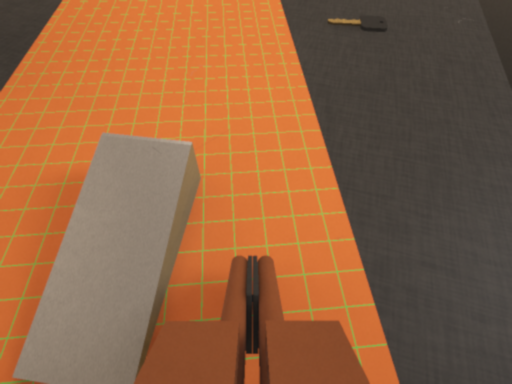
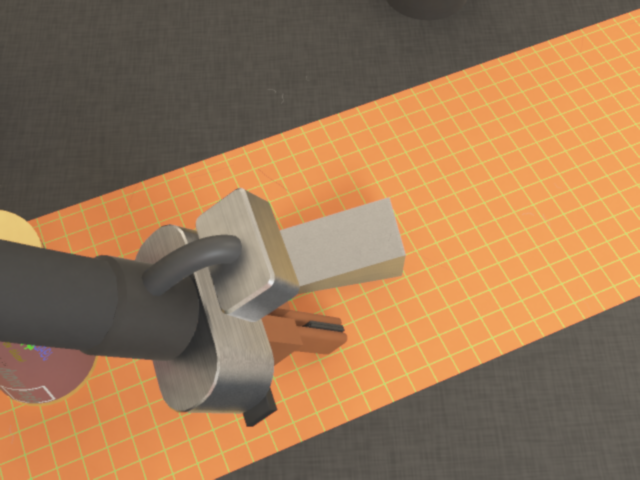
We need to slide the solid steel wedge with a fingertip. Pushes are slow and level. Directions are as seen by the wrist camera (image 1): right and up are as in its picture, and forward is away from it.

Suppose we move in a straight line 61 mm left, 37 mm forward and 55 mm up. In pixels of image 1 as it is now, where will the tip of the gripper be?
(144, 158)

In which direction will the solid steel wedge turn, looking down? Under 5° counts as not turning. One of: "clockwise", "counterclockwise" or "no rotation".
counterclockwise

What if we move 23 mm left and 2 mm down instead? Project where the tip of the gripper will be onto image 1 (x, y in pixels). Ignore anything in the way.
(197, 283)
